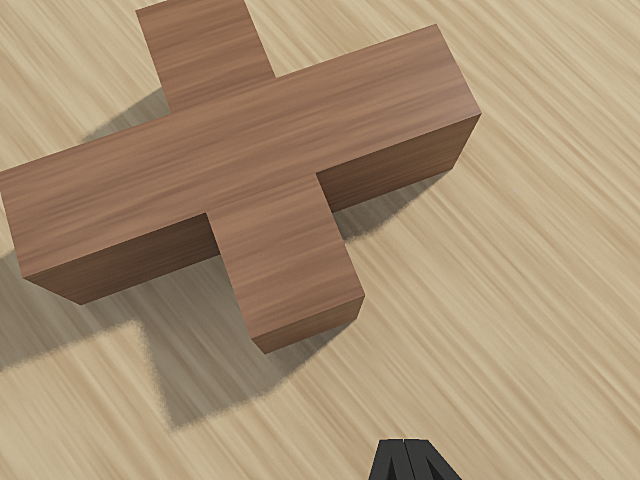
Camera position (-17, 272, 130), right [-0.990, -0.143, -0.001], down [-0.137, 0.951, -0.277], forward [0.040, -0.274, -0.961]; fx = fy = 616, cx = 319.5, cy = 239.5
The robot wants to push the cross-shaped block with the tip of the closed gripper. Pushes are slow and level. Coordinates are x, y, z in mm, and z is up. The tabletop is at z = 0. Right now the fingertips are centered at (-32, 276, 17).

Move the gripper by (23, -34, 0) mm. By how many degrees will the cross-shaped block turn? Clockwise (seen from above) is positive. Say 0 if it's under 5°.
0

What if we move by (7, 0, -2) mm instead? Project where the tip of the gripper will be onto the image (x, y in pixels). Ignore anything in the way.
(360, 444)
